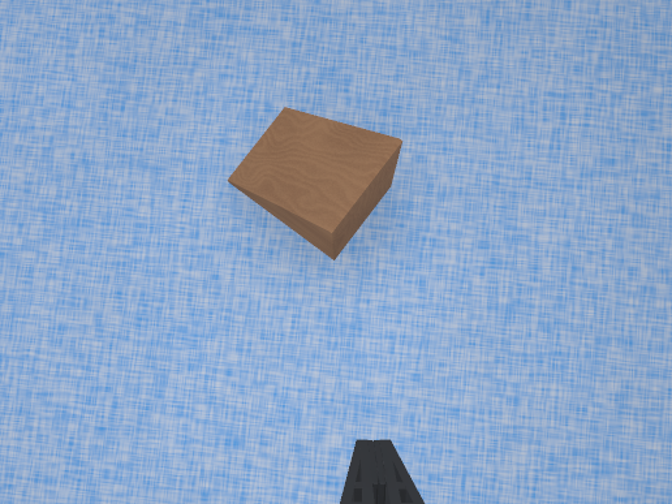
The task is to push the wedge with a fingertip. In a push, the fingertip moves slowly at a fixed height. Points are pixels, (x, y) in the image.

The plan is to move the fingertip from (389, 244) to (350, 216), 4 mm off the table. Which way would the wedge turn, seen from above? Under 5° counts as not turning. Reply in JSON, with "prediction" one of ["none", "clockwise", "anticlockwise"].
{"prediction": "none"}
